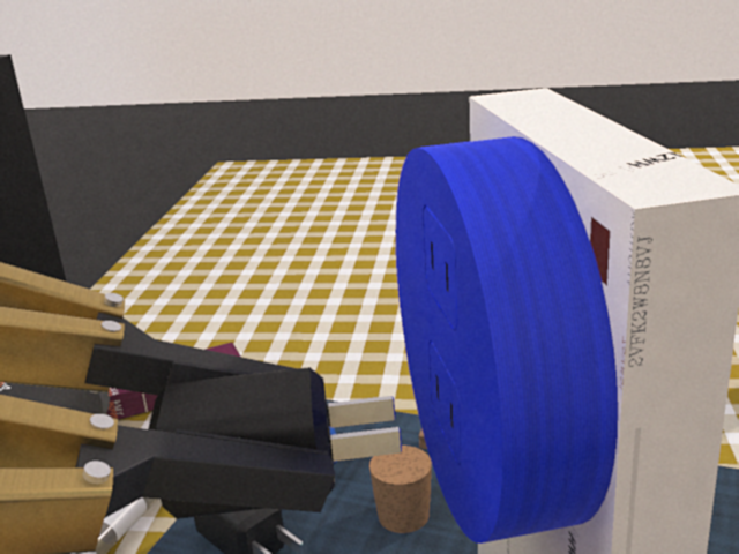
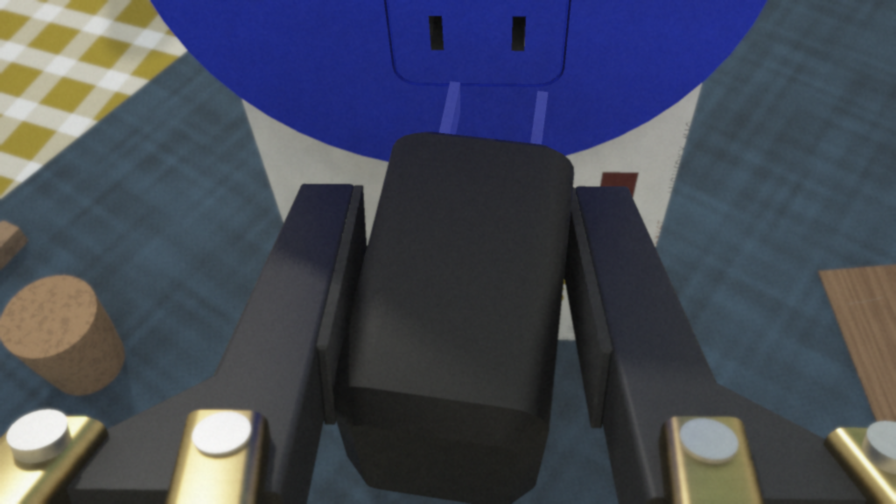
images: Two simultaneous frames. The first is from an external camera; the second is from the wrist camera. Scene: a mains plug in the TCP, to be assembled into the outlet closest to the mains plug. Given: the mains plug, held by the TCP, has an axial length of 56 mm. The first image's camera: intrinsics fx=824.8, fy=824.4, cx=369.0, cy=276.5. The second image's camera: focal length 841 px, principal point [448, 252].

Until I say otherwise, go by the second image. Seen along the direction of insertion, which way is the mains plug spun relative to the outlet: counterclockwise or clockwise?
It's spun clockwise.

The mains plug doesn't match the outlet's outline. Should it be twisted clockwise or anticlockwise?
anticlockwise

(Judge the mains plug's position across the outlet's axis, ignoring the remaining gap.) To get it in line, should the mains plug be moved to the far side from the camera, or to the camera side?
To the camera side, 1.6 mm.

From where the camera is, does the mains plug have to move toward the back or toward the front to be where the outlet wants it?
front

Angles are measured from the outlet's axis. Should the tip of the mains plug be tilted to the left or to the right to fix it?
The tip should be tilted to the left.

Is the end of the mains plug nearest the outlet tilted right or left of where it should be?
right

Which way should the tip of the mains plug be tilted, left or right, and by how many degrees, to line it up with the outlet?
Left, 6 degrees

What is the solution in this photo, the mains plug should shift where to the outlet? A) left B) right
A

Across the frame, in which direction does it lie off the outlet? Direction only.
right
